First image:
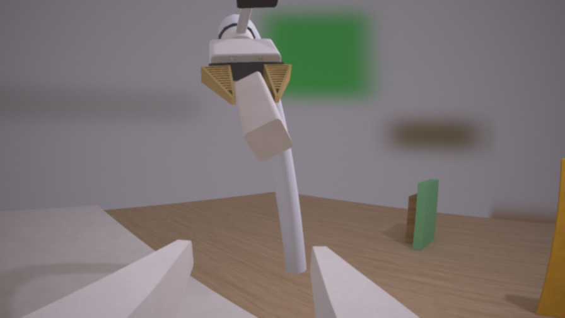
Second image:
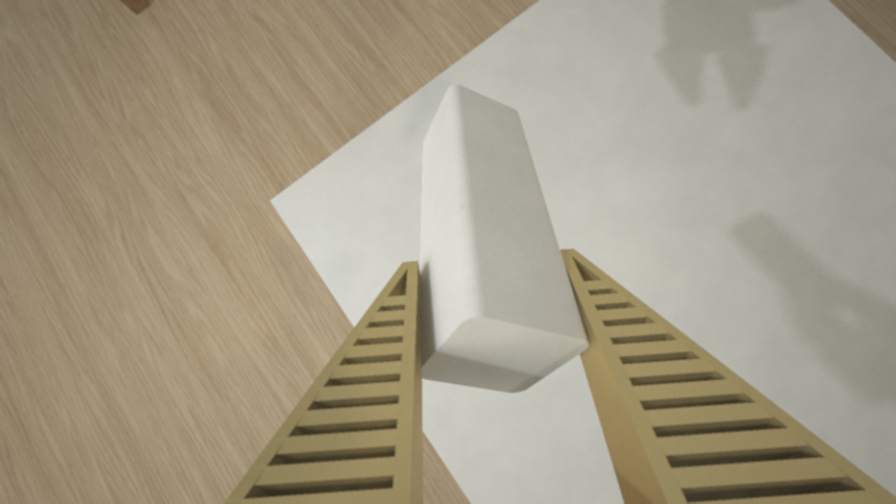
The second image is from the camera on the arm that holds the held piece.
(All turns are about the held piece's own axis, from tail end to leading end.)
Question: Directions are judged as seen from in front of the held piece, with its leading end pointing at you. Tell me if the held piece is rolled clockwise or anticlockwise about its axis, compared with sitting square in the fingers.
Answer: Anticlockwise
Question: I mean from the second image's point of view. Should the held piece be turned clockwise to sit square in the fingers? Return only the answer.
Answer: No
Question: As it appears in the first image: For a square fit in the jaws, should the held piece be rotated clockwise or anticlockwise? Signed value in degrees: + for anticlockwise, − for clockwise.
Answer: -28
